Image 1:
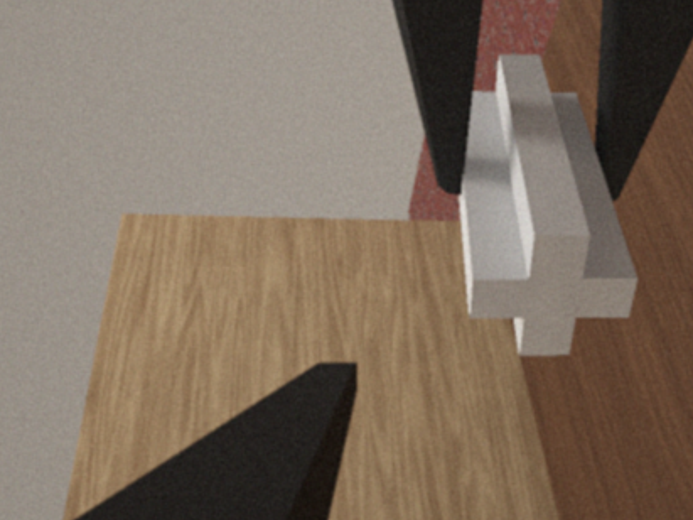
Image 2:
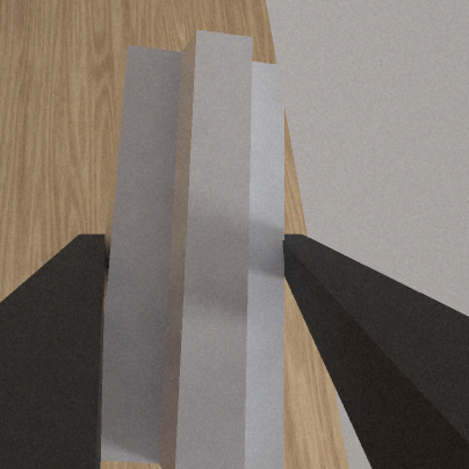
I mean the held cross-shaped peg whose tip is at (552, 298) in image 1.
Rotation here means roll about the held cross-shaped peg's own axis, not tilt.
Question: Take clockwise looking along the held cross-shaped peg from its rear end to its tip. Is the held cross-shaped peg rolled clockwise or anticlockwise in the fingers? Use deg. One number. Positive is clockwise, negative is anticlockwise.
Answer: 7
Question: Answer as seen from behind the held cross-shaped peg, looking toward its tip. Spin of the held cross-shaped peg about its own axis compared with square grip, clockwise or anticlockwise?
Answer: clockwise
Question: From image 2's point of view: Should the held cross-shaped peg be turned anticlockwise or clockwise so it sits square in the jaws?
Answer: anticlockwise
